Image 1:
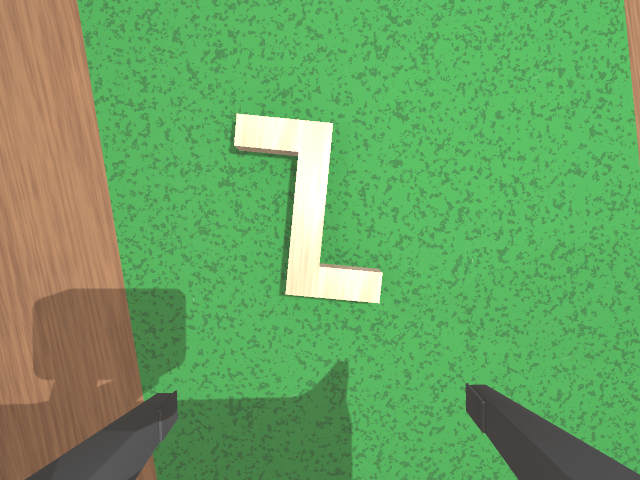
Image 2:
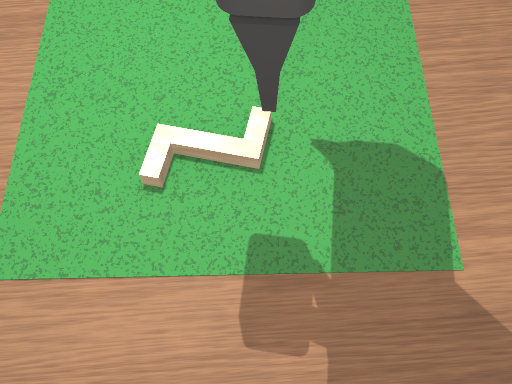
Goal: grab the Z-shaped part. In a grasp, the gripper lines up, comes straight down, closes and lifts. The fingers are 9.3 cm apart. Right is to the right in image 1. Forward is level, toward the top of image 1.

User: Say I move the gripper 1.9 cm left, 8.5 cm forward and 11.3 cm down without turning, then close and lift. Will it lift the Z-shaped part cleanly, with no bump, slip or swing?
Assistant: No

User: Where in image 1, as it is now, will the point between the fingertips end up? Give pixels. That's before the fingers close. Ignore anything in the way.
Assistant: (287, 171)

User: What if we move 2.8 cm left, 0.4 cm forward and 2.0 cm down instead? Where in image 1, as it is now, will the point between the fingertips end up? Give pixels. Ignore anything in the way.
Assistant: (245, 365)

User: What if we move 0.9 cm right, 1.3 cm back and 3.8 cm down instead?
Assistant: (342, 390)
